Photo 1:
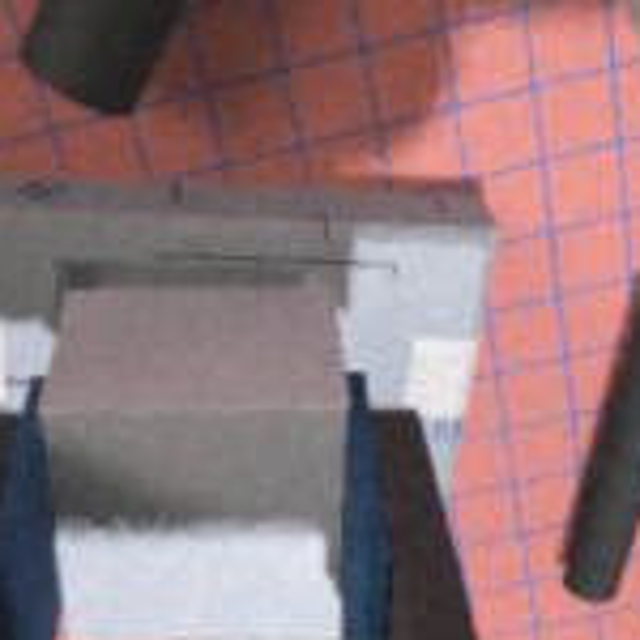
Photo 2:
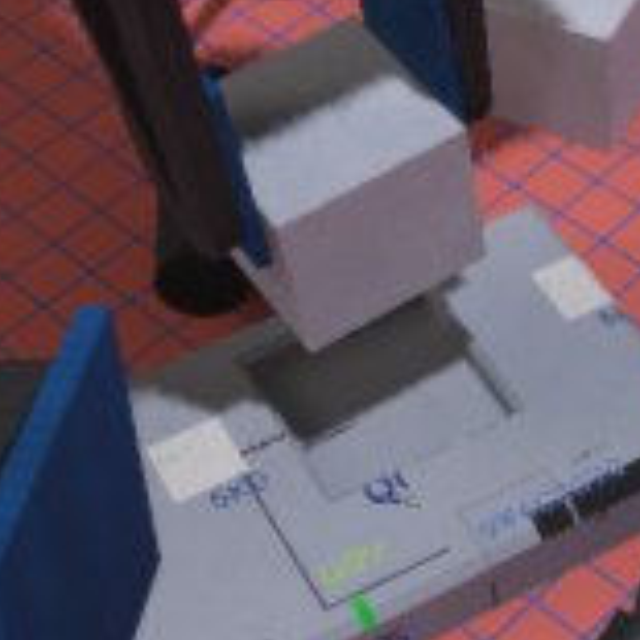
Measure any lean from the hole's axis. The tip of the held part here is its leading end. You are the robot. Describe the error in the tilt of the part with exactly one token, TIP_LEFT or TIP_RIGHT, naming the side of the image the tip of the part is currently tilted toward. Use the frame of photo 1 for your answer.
TIP_RIGHT
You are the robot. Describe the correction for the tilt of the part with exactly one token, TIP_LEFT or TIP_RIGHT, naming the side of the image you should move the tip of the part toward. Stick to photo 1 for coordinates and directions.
TIP_LEFT
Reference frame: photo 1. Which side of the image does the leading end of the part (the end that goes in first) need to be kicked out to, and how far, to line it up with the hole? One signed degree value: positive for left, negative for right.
2°
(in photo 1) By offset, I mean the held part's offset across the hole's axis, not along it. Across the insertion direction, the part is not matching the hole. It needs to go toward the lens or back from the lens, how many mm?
Back from the lens, 8.4 mm.
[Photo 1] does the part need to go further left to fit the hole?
yes
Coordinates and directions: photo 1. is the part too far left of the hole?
no
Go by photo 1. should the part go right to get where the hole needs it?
no
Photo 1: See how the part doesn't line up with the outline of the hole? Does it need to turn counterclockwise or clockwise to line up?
clockwise
